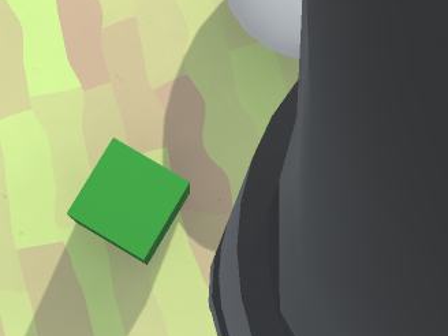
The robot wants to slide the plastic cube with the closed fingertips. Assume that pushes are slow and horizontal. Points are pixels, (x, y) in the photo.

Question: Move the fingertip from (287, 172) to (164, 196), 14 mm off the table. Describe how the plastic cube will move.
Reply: It slides along with almost no turn.
